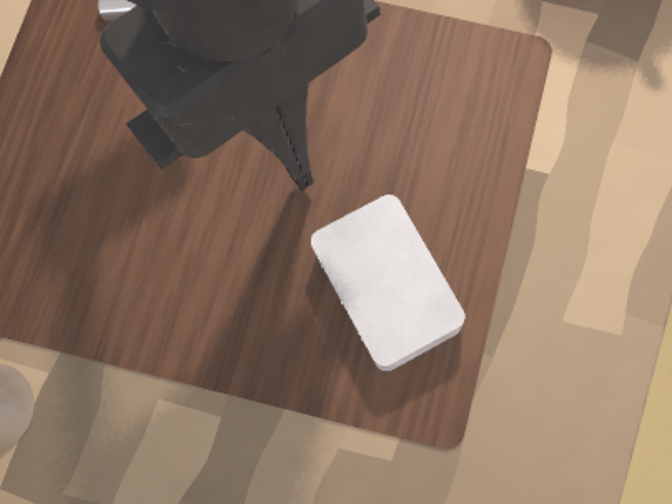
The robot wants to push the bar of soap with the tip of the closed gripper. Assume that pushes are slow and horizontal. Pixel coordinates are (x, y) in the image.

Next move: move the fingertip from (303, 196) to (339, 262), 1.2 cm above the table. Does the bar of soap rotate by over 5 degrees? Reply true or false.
true
